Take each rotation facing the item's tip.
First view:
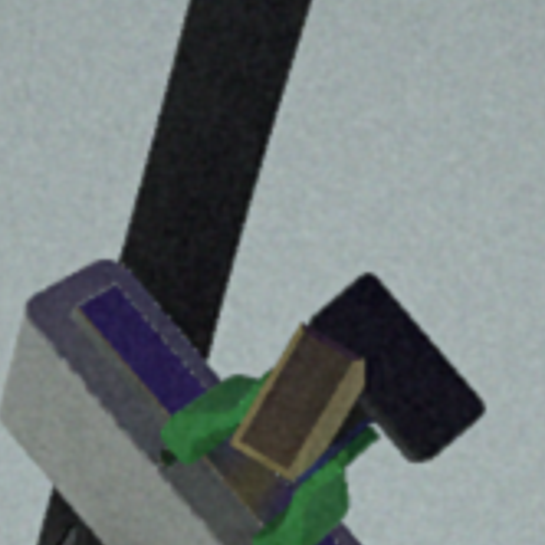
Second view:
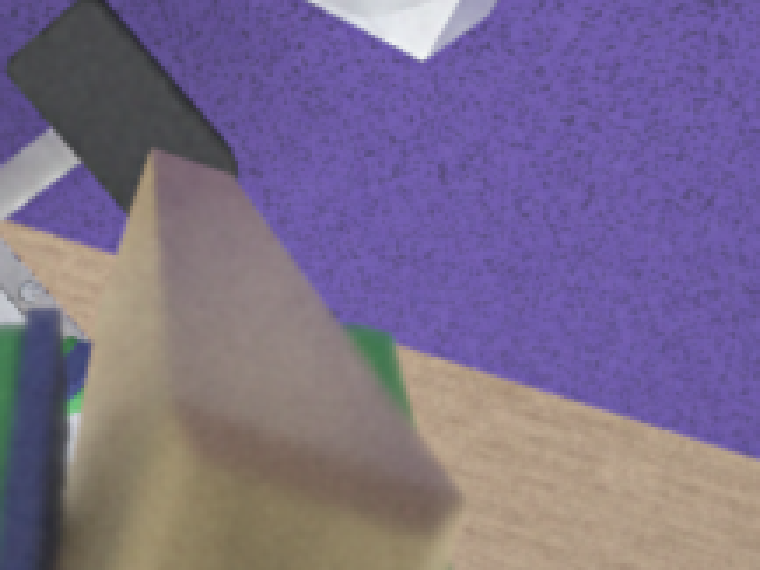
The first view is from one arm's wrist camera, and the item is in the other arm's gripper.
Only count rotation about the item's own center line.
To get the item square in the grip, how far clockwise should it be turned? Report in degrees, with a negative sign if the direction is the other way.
18
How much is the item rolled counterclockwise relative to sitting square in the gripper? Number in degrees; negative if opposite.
18
